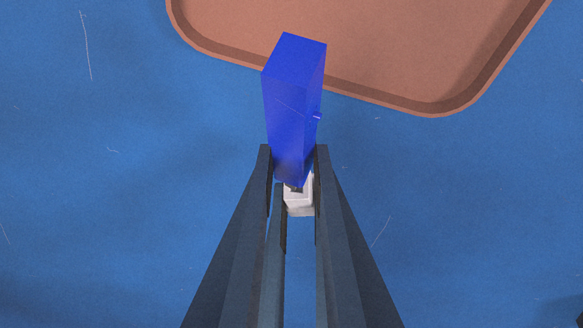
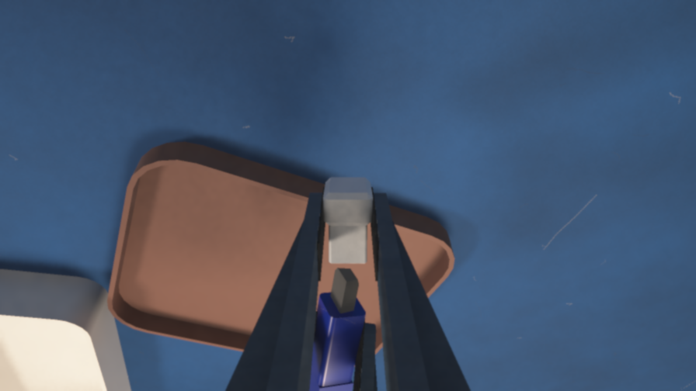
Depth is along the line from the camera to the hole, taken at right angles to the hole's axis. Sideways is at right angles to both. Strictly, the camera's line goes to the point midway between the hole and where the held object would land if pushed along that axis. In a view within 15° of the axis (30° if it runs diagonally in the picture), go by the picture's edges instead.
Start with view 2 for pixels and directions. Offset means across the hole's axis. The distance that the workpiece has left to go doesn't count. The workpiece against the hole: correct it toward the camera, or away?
away
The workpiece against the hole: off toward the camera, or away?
toward the camera
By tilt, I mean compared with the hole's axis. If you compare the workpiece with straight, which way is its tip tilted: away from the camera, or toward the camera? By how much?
Toward the camera, 3 degrees
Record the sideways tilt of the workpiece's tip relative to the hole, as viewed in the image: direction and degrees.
Right, 9°
